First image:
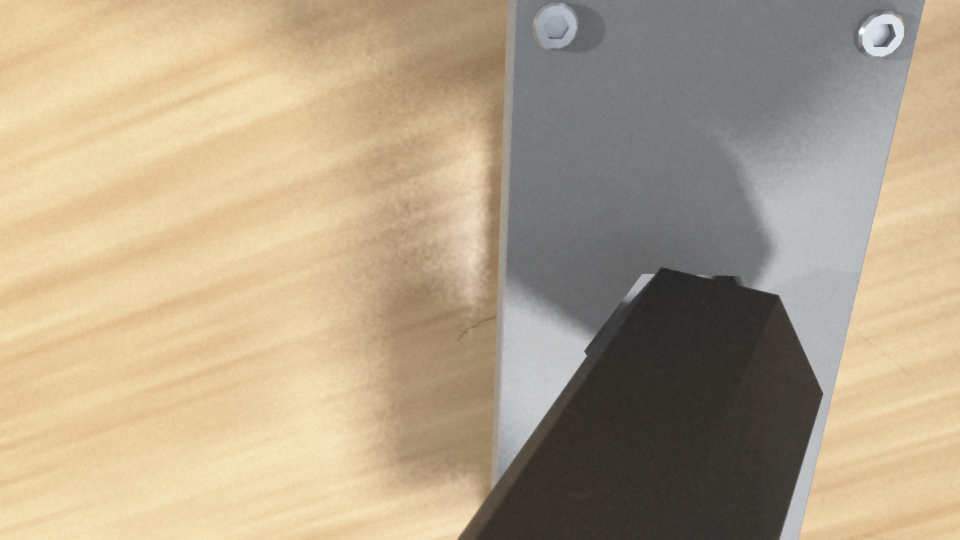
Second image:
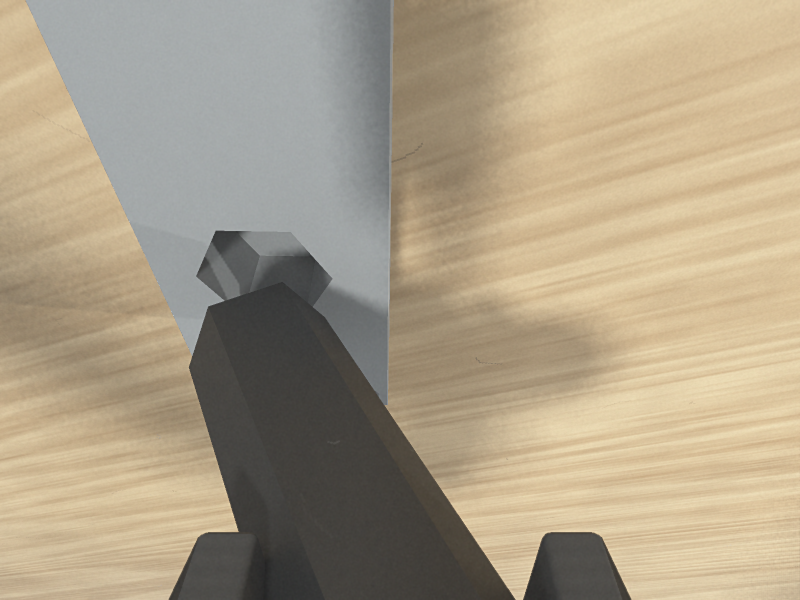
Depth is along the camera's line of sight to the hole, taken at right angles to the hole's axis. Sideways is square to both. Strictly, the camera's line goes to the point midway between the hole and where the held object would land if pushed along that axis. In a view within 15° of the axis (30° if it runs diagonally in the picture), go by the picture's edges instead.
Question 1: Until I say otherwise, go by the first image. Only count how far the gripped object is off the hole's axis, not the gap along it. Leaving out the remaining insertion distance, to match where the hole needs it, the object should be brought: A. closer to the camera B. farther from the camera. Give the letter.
B

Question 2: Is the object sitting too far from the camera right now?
No

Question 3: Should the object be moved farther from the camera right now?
Yes

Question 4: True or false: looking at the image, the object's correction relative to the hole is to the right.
False

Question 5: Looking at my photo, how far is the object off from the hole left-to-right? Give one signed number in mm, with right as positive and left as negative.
+2.7 mm

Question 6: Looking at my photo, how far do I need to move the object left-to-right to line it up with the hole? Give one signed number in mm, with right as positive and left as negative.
-2.7 mm

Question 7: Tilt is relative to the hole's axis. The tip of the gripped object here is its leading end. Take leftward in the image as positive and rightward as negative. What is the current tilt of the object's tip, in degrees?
-30°

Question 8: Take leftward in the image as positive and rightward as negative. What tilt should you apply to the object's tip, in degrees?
30°
